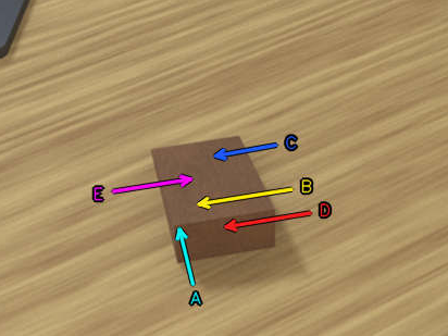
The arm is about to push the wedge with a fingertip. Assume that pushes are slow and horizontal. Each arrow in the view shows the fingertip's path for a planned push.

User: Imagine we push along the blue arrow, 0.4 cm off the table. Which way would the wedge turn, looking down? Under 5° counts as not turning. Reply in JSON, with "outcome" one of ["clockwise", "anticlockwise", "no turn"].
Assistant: {"outcome": "anticlockwise"}
